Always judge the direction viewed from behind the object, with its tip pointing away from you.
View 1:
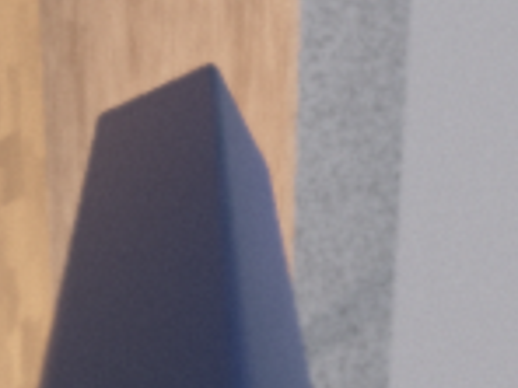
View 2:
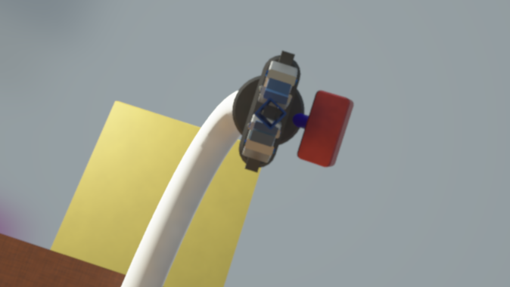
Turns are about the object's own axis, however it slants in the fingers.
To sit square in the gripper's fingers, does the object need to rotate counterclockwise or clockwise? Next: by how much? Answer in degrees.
26° clockwise

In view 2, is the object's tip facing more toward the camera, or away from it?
toward

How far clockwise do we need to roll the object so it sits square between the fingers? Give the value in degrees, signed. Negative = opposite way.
+26
